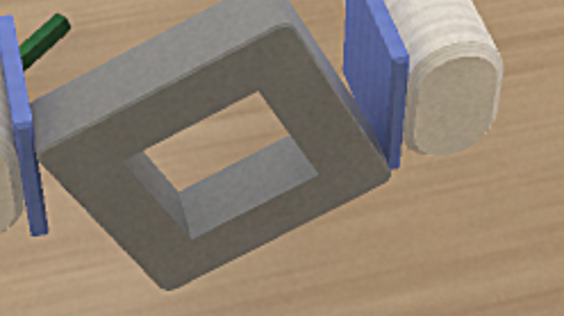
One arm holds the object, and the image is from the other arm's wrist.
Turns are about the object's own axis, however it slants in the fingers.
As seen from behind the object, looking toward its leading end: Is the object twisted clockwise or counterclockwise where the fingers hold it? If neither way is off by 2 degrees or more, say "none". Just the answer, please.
Clockwise

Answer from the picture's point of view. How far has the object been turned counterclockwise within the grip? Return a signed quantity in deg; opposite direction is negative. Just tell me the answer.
25

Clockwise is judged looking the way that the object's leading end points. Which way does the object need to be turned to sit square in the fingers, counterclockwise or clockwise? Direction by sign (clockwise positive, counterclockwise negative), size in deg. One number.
-25
